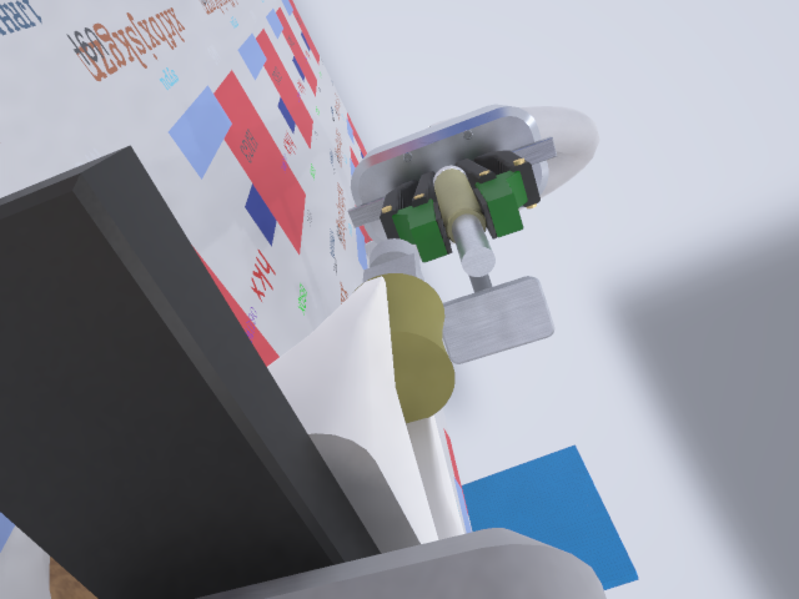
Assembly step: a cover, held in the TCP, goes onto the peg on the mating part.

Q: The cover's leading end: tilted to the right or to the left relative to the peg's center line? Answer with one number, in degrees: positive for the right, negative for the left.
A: +1
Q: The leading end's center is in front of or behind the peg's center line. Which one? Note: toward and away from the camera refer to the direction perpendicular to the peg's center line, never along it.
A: in front
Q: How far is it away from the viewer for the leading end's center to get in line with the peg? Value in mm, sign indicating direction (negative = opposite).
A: +9.8
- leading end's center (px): [394, 261]
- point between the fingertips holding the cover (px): [394, 325]
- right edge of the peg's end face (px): [495, 258]
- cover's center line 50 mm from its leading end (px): [395, 357]
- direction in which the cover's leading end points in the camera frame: [-0.01, -0.50, 0.87]
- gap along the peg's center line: 6.7 mm
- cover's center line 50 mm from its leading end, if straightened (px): [399, 358]
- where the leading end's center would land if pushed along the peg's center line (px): [394, 252]
